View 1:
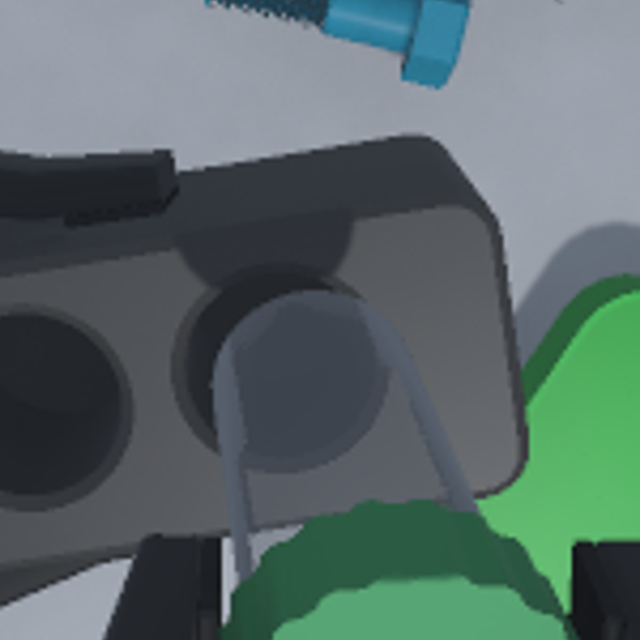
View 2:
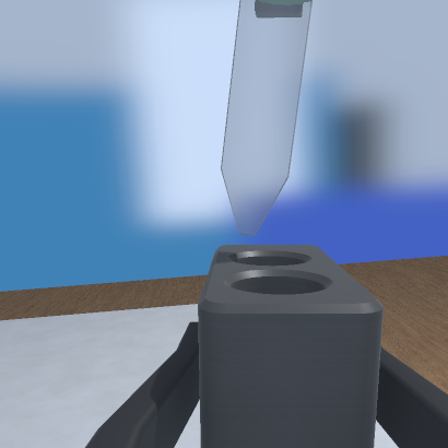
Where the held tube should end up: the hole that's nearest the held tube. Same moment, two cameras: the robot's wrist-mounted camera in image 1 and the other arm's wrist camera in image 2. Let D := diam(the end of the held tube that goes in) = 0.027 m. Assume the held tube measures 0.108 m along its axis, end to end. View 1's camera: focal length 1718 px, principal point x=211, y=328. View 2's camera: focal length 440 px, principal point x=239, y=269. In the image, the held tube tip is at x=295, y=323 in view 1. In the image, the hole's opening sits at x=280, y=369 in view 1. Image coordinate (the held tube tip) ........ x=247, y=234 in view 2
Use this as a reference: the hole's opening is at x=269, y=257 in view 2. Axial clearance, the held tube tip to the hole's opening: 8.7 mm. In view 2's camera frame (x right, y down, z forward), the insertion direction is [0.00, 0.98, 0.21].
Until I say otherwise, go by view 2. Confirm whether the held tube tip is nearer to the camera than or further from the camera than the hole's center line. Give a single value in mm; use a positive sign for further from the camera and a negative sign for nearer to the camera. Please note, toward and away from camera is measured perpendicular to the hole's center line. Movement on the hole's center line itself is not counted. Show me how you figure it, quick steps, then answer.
View 2: tip at x=247, y=234, hole at x=269, y=257
View 1: tip at x=295, y=323, hole at x=280, y=369
Let g be the gap along the axis, d the offset away from view 2's camera, and s the offset to the right in view 2
s ≈ -9.0 mm
In view 2 it looks 9.1 mm out along the axis: 0.98 g + 0.18 d = 9.1
In view 1 it looks 2.5 mm across the axis (right is positive): 1.0 d + 0.09 s = 2.5
Solving: g = 8.7 mm, d = 3.3 mm
=> 3.3
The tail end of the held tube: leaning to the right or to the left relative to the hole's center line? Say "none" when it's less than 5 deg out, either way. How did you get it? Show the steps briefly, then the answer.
Tip at x=247, y=234
50 mm back along its center line: x=263, y=105
If it were straight, that would be at x=247, y=102
The difference has a component of 15.5 px to the right
At about 2.62 px/mm, that's 15.5 / 2.62 = 5.9 mm
Its tail end leans asin(5.9 / 50) = 7° that way, so its tip points to the left
=> right
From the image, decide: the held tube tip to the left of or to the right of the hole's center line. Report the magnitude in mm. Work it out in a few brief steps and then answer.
Tip at x=247, y=234, hole at x=269, y=257
Gap along the axis ≈ 8.7 mm
Pushed straight in, it lands at x=246, y=255
Its miss has a component of 22.4 px to the left
Scale that way ≈ 2.5 px/mm
Offset = 22.4 / 2.5 = 9.0 mm
=> 9.0 mm left
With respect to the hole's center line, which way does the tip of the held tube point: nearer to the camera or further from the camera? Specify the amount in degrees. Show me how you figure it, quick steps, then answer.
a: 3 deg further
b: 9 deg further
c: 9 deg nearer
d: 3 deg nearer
If it were straight, the held tube would be seen about 83° from end-on
It's seen about 86° from end-on
Its tail end leans 86 - 83 = 3° further from the camera, so its tip points nearer to the camera
=> d
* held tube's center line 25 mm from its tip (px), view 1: x=313, y=388
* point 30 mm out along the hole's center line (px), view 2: x=270, y=180
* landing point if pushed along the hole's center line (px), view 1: x=294, y=310
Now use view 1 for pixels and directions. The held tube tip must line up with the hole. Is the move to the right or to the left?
left
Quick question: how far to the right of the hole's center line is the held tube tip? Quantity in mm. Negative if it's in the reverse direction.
2.1
